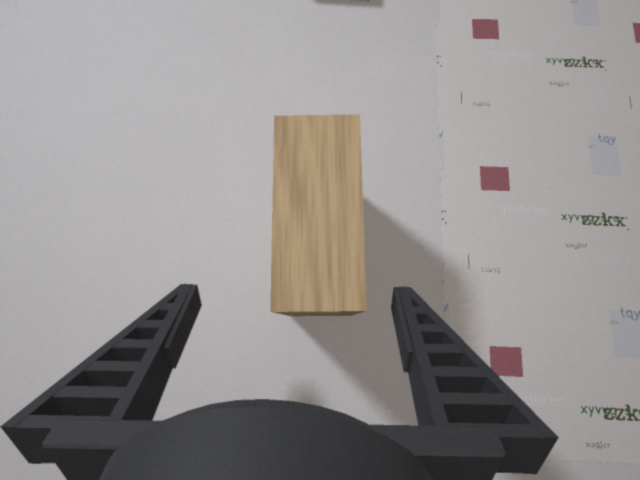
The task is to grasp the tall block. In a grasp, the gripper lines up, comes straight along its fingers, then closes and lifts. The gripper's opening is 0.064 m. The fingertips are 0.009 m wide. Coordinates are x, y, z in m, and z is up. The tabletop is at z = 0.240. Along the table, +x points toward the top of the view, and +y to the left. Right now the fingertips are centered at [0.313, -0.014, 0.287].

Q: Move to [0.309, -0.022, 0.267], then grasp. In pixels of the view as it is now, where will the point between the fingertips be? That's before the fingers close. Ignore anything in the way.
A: [320, 310]

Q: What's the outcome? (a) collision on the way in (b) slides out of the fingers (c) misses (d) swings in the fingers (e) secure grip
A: e

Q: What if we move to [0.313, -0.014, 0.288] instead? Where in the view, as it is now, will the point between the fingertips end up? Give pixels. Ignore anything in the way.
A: [295, 295]

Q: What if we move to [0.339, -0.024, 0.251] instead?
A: [325, 241]
